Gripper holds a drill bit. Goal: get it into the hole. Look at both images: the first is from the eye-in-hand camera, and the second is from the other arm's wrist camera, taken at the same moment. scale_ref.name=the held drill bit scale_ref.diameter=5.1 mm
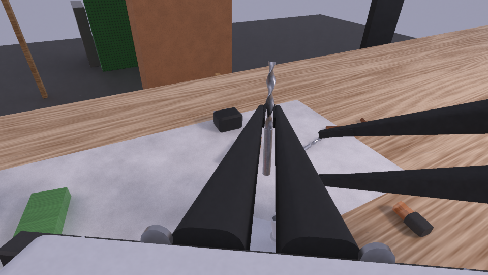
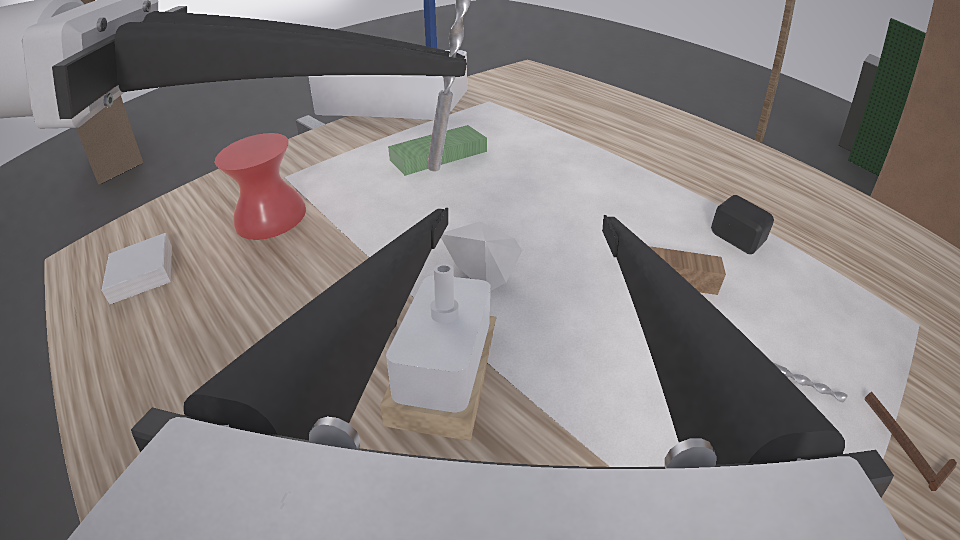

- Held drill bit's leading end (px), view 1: [266, 174]
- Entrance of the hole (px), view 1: [276, 218]
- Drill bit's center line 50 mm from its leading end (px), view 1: [270, 97]
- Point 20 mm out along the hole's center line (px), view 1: [273, 197]
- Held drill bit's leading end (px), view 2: [433, 168]
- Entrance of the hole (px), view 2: [443, 268]
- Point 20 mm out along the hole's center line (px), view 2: [443, 225]
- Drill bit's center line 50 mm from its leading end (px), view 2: [455, 42]
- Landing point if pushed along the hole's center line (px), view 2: [435, 266]
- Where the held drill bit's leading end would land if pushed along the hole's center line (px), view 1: [272, 221]
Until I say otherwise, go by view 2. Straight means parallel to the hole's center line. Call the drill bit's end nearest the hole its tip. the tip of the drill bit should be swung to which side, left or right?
right
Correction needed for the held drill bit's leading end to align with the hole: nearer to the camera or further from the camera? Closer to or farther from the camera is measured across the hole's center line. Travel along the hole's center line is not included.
Nearer
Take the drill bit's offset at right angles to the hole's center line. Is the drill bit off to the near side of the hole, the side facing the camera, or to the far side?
far
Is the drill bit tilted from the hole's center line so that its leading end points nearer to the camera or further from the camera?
Further
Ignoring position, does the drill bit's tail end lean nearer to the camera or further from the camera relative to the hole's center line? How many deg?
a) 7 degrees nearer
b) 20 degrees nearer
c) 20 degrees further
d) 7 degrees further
a
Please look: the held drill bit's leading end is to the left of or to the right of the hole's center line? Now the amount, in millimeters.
Left, 3.4 mm
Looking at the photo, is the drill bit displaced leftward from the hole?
Yes
